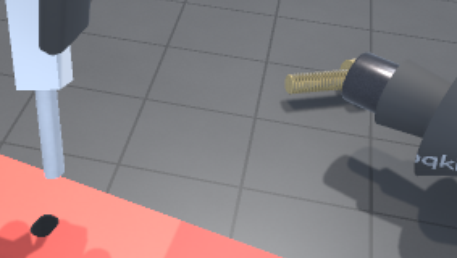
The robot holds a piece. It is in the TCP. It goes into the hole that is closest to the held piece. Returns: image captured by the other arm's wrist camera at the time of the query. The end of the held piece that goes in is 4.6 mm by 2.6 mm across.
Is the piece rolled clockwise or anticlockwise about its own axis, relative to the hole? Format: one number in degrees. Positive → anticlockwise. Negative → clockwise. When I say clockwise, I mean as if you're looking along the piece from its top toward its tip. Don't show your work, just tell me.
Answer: 13
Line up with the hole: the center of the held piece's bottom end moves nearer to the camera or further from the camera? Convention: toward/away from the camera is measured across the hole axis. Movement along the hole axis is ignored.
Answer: Nearer
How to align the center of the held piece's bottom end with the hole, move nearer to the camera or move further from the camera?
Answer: Nearer
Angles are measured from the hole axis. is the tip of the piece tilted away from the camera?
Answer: no
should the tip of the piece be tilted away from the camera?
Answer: yes
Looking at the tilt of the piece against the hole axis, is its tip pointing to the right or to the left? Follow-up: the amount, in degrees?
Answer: 5° right
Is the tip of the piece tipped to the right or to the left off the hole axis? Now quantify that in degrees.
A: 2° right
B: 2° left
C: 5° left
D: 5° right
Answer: D
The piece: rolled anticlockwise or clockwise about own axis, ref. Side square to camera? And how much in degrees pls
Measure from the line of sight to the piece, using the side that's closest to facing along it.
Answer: 20° clockwise
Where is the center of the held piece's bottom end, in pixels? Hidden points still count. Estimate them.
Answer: [54, 174]
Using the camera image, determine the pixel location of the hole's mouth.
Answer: [44, 225]
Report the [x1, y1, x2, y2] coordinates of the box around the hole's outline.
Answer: [31, 215, 57, 236]
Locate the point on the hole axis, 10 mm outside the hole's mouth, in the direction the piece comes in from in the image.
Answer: [43, 177]
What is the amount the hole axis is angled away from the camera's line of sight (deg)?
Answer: 47
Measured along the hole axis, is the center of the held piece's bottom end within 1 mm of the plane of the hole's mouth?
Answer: No
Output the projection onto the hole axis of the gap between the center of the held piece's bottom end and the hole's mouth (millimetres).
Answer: 8.0
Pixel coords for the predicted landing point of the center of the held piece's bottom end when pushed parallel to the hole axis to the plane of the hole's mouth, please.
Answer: [55, 212]
